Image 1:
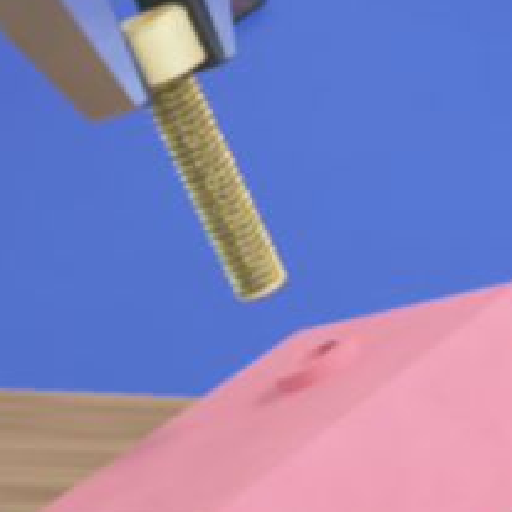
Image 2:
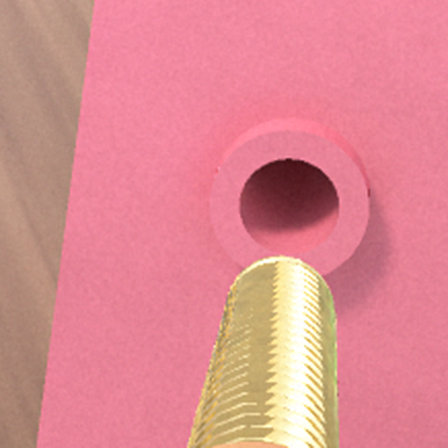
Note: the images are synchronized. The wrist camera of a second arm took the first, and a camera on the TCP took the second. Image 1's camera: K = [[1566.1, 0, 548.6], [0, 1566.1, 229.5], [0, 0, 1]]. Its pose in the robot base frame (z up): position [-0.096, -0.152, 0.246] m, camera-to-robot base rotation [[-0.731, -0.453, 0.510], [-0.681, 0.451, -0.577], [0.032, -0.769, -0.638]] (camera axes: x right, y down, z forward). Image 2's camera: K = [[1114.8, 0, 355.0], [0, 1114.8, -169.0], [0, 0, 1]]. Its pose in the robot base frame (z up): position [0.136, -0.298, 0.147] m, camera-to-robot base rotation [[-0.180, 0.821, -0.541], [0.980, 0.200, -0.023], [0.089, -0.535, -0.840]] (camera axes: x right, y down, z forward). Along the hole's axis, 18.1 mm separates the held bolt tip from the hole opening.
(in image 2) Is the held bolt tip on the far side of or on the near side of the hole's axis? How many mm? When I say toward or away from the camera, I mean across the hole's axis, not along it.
Far side, 3.0 mm

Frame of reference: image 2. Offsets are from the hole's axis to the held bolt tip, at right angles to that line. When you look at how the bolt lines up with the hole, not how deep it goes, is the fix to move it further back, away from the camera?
No

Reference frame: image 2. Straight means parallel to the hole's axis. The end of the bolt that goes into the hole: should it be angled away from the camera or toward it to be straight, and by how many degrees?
Toward the camera, 12°
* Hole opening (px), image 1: x=312, y=355
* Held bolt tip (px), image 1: x=261, y=287
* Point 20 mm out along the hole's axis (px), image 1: x=266, y=276
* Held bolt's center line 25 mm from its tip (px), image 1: x=214, y=184
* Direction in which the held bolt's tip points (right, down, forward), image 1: [0.34, 0.88, 0.34]
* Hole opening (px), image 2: x=289, y=206
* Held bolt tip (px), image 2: x=279, y=310
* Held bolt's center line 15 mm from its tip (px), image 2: x=273, y=367
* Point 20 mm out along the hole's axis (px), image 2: x=275, y=293
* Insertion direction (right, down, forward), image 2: [0.01, -0.12, 0.99]
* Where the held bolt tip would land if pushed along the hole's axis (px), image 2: x=291, y=230
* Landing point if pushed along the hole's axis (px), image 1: x=303, y=358

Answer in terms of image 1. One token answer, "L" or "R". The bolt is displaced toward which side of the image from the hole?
L

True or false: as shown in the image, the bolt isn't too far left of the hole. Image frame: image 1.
False
